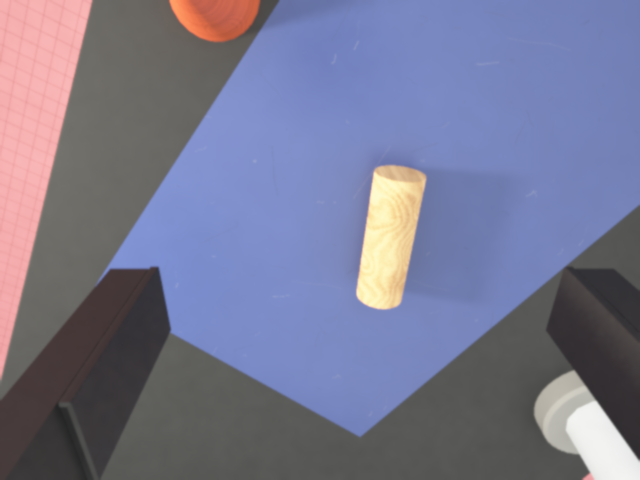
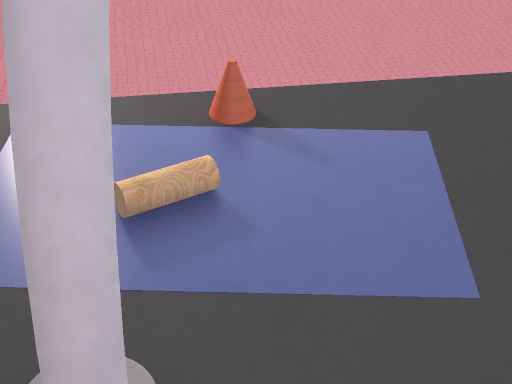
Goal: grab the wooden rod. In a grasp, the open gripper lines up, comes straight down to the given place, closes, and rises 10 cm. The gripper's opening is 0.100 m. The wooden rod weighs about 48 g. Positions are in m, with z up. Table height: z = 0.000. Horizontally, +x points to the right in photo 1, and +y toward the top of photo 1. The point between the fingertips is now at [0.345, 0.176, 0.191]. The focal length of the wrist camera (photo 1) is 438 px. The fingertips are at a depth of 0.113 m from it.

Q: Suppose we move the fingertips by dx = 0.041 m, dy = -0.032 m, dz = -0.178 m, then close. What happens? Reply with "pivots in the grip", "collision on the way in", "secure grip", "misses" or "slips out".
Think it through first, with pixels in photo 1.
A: Open fingertips: [322, 182] and [475, 182]
Their height above the table: 0.014 m
Way in: clear.
The fingers overlap it by 0.019 m from their tips.
Width at the pads: 0.034 m
Once gripped, the pads press on it head-on.
Weight: about 48 g
Center of mass: [388, 238], 0.041 m horizontally from the middle of where it's gripped
The pads can hold that.
Answer: secure grip

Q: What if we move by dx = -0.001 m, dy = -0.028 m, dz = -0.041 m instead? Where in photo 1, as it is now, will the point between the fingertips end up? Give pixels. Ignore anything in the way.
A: [345, 297]

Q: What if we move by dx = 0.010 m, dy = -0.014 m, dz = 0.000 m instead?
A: [395, 342]

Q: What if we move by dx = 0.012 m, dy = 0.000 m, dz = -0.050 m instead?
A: [381, 218]

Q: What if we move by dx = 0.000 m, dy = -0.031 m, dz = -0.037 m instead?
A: [348, 309]

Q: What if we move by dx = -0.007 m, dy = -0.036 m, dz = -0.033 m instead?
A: [329, 327]

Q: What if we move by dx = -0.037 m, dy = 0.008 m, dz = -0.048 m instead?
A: [241, 199]
